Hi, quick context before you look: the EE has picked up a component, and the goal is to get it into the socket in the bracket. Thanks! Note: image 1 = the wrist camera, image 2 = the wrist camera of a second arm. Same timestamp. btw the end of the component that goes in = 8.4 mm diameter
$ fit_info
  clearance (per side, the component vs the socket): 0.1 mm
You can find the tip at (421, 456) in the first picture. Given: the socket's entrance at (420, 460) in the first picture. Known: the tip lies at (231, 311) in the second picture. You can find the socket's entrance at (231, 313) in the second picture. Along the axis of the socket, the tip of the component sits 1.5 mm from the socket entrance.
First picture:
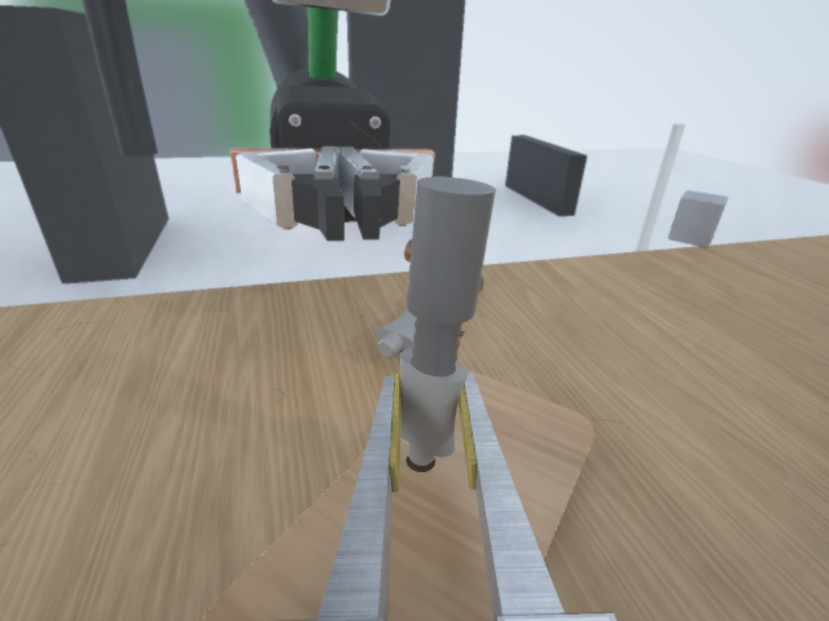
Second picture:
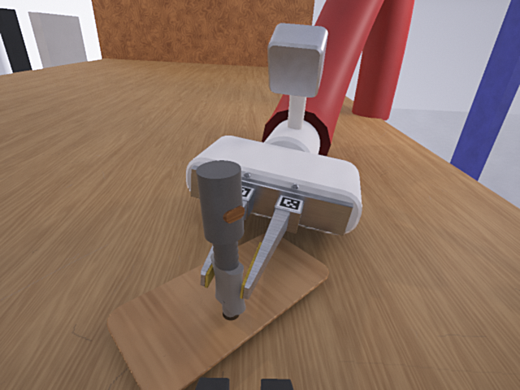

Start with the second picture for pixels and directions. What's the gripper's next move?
Tilt the component's tail end 4° to the right, pivoting on its tip. Then push it straight in.
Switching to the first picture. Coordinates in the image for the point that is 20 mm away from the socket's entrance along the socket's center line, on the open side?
(423, 409)
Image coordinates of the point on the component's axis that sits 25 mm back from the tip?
(430, 388)
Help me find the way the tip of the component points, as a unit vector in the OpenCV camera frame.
[-0.09, 0.88, 0.47]
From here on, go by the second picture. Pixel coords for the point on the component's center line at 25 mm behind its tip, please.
(227, 274)
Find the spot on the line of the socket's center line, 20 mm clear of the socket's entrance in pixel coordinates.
(231, 284)
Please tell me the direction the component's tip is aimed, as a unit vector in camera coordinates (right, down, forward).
[0.01, 0.87, 0.49]
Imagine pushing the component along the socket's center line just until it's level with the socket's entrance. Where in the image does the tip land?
(230, 313)
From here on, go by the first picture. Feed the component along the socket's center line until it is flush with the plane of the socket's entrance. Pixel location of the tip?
(420, 460)
